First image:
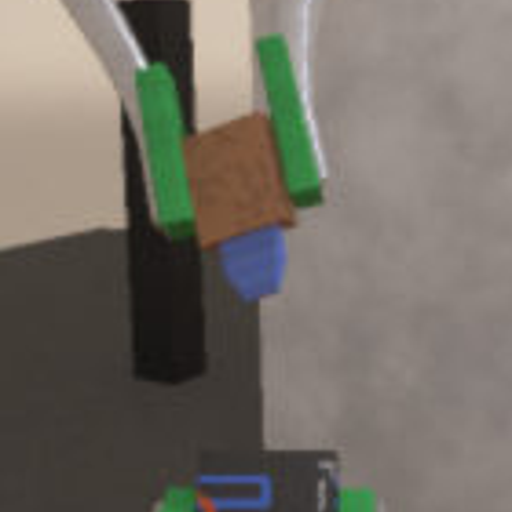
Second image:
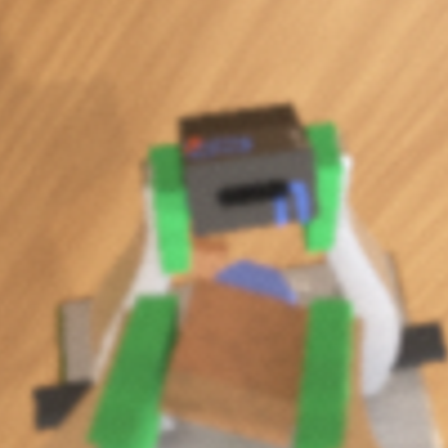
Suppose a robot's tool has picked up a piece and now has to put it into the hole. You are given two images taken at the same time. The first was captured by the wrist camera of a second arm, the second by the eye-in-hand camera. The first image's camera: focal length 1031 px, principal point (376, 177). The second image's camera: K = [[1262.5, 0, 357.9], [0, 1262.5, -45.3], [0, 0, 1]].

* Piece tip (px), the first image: (262, 296)
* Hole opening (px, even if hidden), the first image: (271, 456)
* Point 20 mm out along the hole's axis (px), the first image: (276, 338)
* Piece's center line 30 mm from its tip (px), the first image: (229, 144)
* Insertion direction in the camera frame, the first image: [0.00, 0.93, -0.38]
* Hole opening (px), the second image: (253, 193)
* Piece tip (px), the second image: (258, 268)
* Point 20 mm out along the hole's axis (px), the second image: (269, 245)
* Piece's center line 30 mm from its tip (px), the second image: (232, 394)
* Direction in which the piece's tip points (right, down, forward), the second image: [0.03, -0.29, 0.96]
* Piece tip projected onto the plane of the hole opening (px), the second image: (237, 193)
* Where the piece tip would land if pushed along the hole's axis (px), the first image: (255, 456)

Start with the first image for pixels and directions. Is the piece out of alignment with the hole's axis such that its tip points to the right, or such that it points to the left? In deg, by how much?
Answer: Right, 14°

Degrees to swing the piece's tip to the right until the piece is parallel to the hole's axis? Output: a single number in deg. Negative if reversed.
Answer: -14

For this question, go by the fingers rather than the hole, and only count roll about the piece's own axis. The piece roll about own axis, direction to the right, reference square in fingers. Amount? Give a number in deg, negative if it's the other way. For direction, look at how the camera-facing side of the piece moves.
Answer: -16

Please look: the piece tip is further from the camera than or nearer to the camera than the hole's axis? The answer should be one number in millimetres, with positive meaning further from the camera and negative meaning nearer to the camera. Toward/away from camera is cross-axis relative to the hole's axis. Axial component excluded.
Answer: 0.7

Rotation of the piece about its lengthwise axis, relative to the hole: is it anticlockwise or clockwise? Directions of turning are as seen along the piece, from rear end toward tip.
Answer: Clockwise

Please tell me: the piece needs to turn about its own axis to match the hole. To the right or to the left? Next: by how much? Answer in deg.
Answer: Right, 20°

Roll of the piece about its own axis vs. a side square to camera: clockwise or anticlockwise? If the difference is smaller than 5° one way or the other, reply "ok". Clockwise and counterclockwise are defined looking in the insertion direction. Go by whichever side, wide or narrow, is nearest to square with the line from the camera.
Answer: Clockwise

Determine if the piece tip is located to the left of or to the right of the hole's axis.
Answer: Left
